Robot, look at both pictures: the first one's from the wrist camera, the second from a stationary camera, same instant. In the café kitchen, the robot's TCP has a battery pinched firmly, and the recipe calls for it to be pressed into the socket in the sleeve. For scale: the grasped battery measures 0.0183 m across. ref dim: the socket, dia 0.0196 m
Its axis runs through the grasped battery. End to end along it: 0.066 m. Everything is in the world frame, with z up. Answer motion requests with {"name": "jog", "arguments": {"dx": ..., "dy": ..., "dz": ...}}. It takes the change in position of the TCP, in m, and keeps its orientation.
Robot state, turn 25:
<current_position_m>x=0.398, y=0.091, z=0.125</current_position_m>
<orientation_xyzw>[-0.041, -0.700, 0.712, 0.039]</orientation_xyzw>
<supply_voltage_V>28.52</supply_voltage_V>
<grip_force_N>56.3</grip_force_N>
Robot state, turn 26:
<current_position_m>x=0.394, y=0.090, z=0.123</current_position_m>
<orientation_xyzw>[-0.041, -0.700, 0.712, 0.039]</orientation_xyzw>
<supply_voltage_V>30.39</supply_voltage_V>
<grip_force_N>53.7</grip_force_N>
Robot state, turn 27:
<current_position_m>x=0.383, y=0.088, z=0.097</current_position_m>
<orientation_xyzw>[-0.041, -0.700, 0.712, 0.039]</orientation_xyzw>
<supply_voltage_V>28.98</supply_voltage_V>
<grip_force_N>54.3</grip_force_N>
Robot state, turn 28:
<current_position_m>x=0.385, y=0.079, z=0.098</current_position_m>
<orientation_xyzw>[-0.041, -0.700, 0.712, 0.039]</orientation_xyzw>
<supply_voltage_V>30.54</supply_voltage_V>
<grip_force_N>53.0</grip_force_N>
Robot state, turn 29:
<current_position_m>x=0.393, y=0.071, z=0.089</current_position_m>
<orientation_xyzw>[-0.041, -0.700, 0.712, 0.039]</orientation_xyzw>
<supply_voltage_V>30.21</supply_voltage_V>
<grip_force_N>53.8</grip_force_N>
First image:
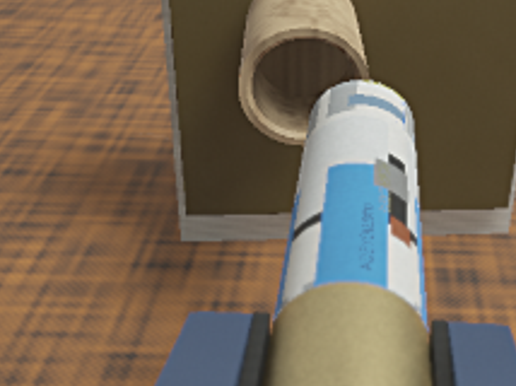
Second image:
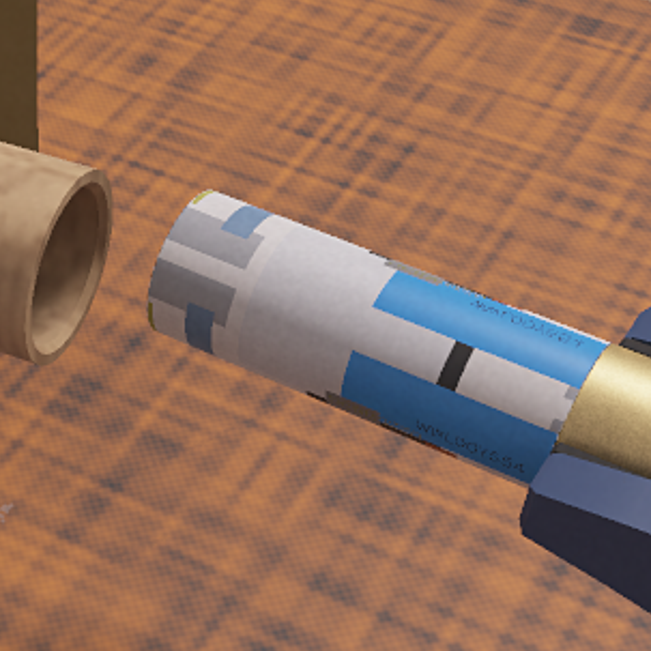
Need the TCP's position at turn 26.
x=0.394, y=0.090, z=0.123
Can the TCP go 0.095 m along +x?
{"name": "jog", "arguments": {"dx": 0.095, "dy": 0.000, "dz": 0.000}}
